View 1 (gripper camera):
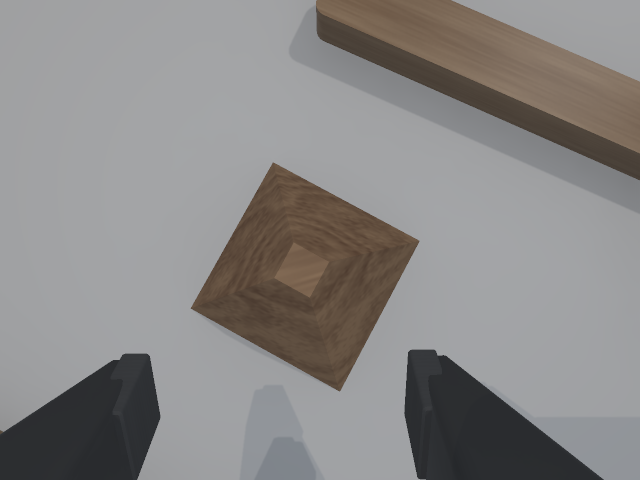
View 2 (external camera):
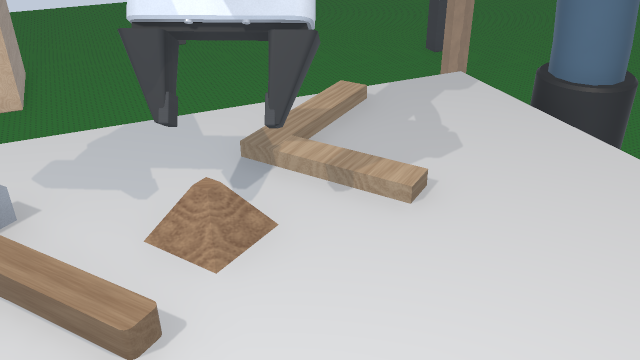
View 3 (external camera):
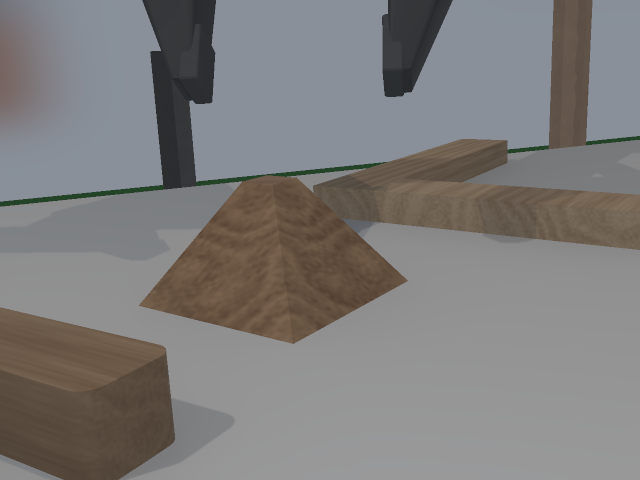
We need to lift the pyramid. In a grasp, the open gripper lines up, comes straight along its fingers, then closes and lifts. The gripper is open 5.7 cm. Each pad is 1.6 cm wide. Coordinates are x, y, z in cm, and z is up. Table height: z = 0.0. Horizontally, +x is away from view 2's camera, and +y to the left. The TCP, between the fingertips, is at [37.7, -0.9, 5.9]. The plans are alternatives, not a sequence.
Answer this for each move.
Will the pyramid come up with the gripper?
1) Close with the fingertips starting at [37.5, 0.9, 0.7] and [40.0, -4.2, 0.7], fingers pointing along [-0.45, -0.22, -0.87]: No
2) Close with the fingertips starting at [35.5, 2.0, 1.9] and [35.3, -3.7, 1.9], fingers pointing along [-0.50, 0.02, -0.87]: No
